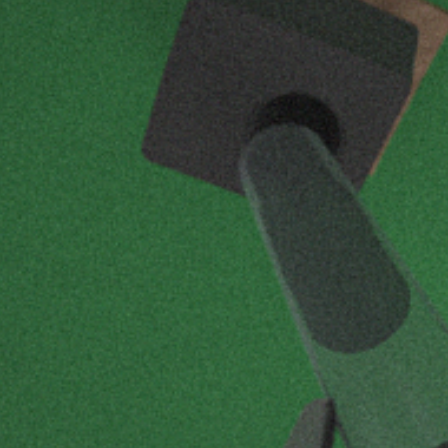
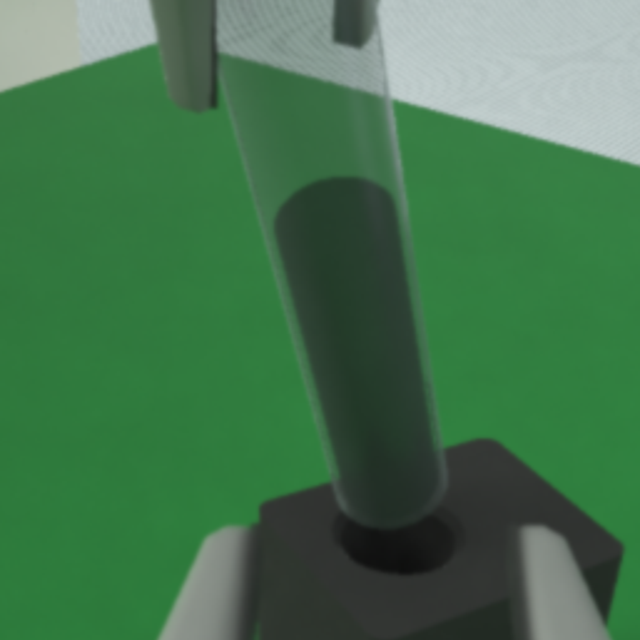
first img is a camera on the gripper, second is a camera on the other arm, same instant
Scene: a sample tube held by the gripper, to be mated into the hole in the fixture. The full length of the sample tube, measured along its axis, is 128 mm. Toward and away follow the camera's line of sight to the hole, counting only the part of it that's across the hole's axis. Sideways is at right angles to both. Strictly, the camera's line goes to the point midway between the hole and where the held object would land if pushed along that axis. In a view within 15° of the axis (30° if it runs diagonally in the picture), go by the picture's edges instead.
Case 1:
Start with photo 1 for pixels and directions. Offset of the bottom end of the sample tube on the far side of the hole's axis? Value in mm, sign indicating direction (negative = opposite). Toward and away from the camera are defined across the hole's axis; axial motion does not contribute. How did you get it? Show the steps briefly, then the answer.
Photo 1: tip at (283, 164), hole at (294, 137)
Photo 2: tip at (391, 485), hole at (399, 532)
Let g be the gap along the axis, d the offset away from photo 1's camera, and s the offset to the right in photo 1
s ≈ 0.2 mm
In photo 1 it looks 7.6 mm out along the axis: 0.41 g + 0.91 d = 7.6
In photo 2 it looks 9.6 mm out along the axis: 0.81 g + 0.5 d - 0.33 s = 9.6
Solving: g = 9.4 mm, d = 4.1 mm
Answer: 4.1
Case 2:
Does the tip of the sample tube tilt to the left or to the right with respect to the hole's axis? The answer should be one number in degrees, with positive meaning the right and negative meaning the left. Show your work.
Tip at (283, 164)
50 mm back along its center line: (330, 254)
If it were straight, that would be at (237, 266)
The difference has a component of 79.8 px to the right
At about 4.9 px/mm, that's 79.8 / 4.9 = 16.3 mm
Its tail end leans asin(16.3 / 50) = 19° that way, so its tip points to the left
Answer: -19
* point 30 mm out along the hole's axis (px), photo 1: (271, 185)
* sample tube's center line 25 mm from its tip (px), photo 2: (374, 406)
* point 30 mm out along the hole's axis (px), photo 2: (410, 408)
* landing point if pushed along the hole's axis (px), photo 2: (388, 522)
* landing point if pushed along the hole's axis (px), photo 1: (289, 150)
